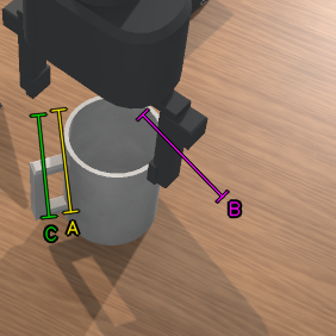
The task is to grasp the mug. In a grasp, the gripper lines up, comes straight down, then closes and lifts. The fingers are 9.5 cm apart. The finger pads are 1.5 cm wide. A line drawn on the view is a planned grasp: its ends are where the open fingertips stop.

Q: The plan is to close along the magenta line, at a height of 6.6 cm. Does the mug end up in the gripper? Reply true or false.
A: false
